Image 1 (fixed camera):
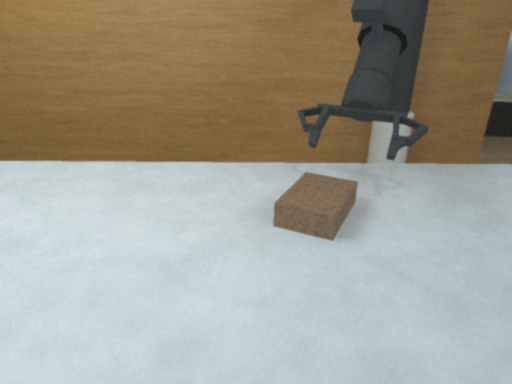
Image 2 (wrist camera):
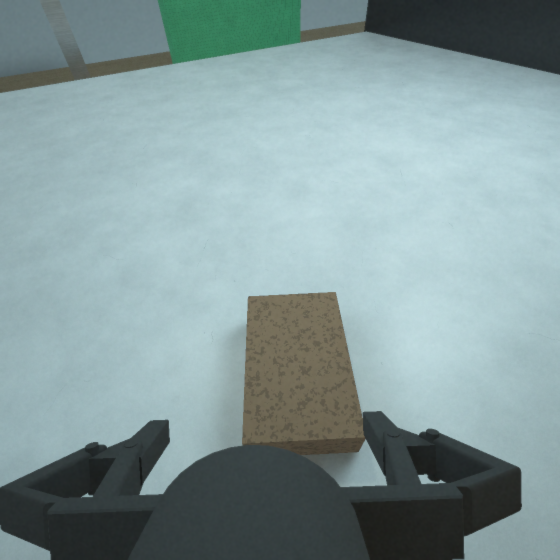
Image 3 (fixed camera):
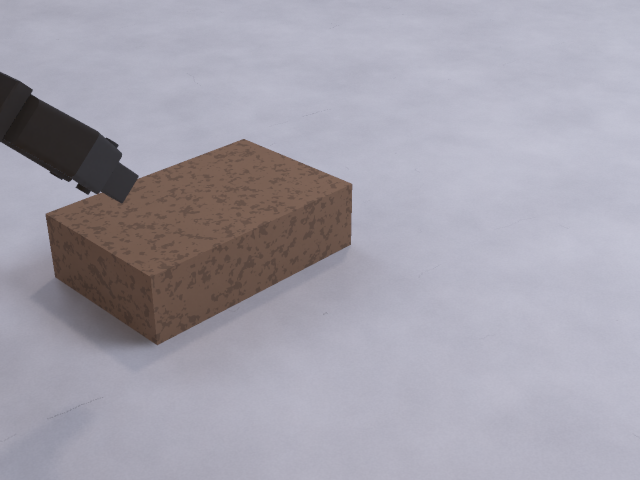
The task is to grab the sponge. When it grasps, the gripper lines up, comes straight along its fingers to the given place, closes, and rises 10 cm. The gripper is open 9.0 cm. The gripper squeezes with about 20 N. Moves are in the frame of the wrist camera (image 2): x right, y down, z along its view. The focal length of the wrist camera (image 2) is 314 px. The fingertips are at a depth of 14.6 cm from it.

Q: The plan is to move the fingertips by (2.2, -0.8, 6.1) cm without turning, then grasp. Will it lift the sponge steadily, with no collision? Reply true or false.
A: true

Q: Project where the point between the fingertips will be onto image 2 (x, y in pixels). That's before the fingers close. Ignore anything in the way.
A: (303, 371)

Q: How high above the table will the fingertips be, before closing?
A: 2.7 cm
